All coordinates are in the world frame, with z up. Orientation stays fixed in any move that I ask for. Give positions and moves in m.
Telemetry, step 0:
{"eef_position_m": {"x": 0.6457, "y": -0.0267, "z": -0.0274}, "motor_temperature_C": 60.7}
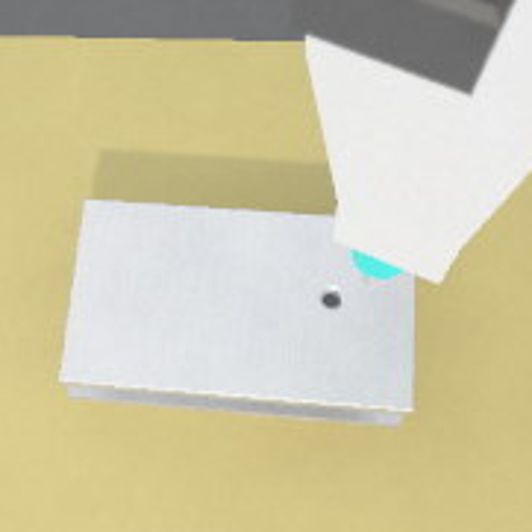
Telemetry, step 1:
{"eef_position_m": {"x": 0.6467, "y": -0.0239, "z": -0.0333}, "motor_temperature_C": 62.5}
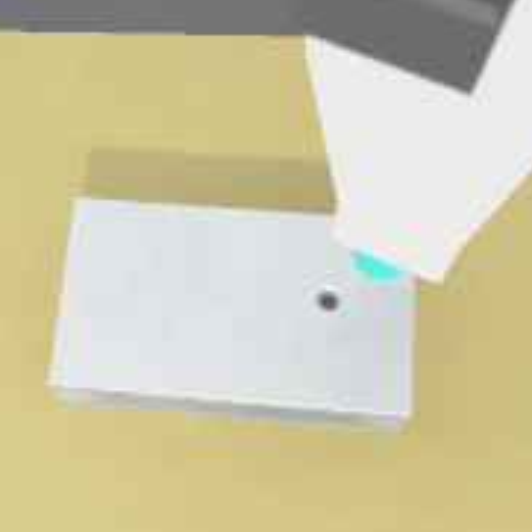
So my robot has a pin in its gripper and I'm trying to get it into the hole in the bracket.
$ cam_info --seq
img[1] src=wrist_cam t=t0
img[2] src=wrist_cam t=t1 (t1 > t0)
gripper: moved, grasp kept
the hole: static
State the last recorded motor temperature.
62.5 C
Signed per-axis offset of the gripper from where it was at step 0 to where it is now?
{"x": 0.0010, "y": 0.0028, "z": -0.0059}
